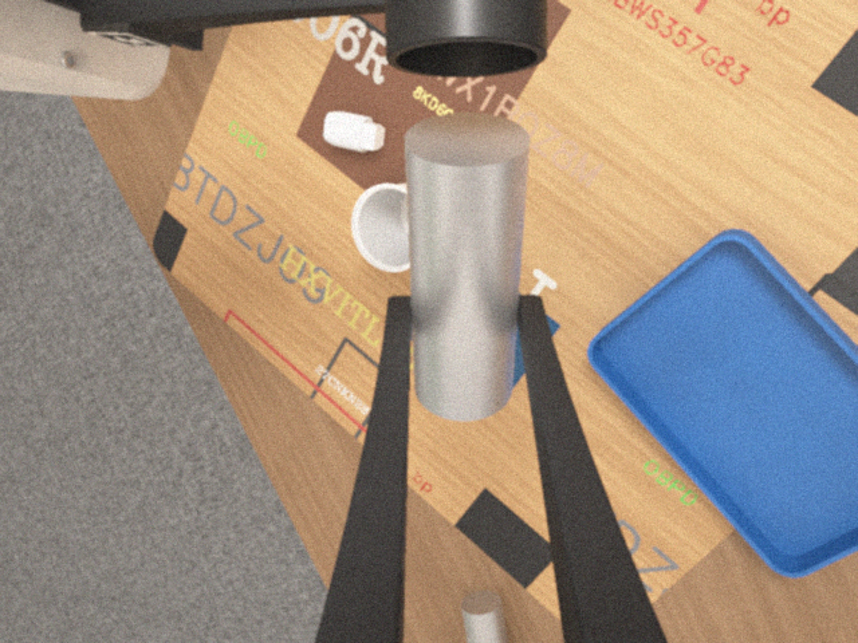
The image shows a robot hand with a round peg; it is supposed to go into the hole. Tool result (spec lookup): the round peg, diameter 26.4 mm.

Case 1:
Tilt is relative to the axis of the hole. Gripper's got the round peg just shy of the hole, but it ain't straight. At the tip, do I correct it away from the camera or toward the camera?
Away
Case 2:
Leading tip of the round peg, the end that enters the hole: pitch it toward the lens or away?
Away
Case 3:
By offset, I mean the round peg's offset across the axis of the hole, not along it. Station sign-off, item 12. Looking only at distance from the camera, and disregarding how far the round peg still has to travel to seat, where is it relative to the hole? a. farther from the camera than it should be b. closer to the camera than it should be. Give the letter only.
a
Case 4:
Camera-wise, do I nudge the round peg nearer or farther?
nearer
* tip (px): (467, 137)
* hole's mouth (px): (466, 60)
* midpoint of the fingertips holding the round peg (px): (464, 304)
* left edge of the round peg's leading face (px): (404, 137)
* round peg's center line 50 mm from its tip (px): (464, 323)
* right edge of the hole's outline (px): (537, 58)
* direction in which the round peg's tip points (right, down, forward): [-0.02, -0.78, -0.62]
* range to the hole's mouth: 15.4 cm
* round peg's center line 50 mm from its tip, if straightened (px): (468, 372)
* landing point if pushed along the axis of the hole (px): (466, 73)
